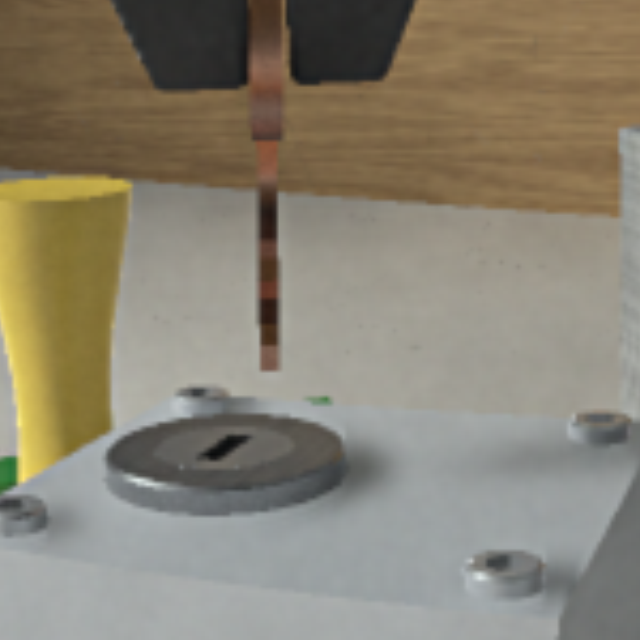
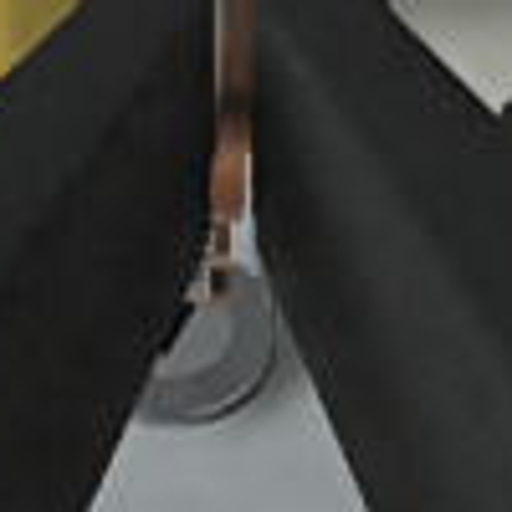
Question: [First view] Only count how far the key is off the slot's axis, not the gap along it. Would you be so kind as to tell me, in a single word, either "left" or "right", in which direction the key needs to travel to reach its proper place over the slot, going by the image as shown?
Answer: left
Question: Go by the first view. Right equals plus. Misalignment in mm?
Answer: 5 mm
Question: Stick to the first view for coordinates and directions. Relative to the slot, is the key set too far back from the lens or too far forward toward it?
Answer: Too far forward toward the lens, 2 mm.
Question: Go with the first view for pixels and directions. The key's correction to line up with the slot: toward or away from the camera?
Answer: Away
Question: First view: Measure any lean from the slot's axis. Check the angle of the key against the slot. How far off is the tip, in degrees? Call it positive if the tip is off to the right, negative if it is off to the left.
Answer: -2°
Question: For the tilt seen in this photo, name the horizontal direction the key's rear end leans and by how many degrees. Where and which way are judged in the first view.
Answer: Right, 2°
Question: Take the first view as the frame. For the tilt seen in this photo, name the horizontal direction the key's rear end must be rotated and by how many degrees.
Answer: Left, 2°
